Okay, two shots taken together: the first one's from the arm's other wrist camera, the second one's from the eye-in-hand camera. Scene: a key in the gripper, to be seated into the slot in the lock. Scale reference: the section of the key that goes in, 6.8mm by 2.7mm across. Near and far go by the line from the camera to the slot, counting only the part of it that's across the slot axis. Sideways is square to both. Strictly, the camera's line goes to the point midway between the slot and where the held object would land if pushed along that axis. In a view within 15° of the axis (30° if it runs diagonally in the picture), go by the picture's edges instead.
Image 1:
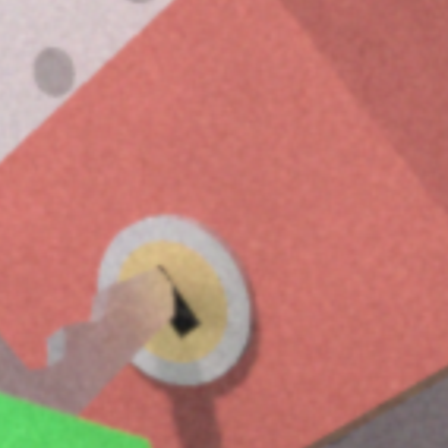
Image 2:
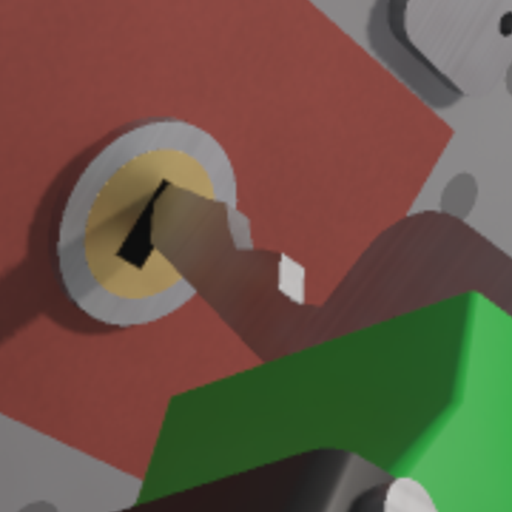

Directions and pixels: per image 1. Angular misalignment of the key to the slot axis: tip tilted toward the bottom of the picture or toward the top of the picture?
up
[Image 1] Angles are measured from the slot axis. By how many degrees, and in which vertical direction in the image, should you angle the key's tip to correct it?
11° down
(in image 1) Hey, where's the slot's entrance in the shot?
[170, 301]
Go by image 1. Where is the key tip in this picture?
[156, 281]
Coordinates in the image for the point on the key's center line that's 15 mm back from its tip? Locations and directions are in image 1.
[85, 350]
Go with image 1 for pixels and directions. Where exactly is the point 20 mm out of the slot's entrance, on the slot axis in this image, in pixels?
[60, 359]
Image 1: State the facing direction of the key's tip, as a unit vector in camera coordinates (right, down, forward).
[0.56, -0.34, 0.75]
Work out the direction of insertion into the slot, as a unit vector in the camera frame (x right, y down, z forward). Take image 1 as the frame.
[0.63, -0.16, 0.76]
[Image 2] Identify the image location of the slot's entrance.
[151, 224]
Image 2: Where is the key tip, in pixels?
[172, 201]
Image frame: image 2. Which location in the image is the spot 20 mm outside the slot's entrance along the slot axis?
[306, 308]
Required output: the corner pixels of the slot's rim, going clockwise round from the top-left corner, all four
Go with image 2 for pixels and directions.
[163, 177], [187, 194], [140, 270], [114, 254]
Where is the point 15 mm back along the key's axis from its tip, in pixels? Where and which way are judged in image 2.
[256, 284]
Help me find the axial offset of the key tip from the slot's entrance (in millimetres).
0.4
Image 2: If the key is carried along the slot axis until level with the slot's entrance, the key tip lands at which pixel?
[169, 199]
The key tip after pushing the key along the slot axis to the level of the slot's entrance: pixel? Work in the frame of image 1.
[158, 280]
